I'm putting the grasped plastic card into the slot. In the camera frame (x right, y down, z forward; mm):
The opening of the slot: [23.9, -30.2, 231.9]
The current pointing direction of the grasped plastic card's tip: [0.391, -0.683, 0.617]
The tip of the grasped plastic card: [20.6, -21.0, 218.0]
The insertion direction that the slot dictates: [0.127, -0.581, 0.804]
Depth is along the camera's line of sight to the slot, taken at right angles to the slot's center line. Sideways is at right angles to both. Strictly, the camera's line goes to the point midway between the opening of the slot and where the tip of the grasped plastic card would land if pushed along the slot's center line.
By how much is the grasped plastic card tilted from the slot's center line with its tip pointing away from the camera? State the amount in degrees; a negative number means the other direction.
-11.9
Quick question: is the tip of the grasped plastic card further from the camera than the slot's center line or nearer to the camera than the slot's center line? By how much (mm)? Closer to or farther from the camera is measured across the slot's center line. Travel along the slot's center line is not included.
nearer, 0.7 mm
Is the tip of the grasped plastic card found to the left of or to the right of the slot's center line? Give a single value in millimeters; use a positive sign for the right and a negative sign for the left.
-1.2
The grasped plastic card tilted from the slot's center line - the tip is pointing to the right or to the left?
right
